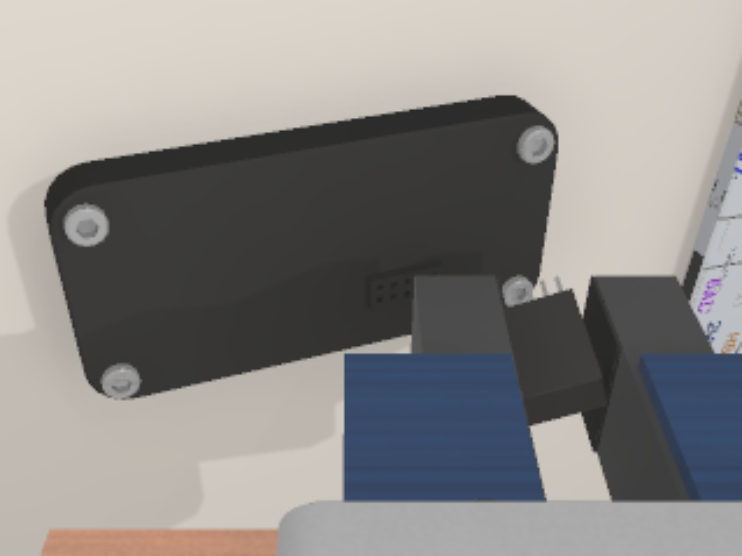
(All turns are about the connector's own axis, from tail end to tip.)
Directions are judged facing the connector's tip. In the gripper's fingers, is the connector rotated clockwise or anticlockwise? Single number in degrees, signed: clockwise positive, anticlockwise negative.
20
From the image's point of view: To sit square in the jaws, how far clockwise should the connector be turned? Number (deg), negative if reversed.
20
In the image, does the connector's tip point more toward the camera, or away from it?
Away
